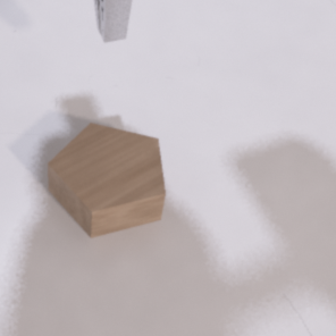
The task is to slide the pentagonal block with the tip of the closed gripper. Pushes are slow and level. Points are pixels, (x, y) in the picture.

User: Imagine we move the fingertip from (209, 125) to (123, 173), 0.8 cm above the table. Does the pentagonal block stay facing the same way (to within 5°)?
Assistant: Yes.

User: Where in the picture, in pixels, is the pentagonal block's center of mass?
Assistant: (109, 177)
